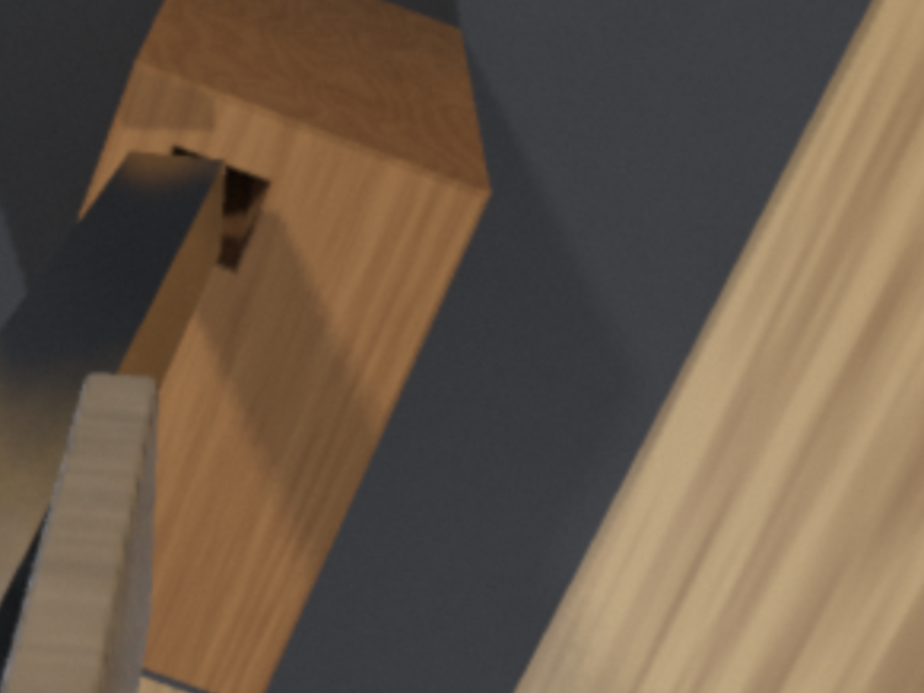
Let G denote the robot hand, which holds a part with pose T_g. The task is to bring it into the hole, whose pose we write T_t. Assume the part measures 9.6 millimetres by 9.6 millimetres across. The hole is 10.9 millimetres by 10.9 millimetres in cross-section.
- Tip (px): [175, 201]
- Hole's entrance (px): [205, 209]
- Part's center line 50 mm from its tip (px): [54, 415]
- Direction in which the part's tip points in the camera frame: [0.15, -0.26, 0.95]
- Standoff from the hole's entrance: 11.4 mm
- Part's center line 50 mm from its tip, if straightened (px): [95, 455]
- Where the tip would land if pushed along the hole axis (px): [187, 162]
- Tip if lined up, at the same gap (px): [194, 250]
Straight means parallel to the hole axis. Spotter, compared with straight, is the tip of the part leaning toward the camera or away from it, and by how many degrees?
Away from the camera, 2°
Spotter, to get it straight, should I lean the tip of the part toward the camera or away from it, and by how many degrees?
Toward the camera, 2°
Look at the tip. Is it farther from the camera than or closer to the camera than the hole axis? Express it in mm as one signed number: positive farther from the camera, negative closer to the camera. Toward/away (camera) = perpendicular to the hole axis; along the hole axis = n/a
-4.5
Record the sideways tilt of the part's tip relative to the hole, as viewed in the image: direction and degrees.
Right, 4°
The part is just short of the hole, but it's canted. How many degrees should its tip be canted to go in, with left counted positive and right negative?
+4°
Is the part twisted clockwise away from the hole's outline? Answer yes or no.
No
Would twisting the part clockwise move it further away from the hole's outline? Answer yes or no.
No
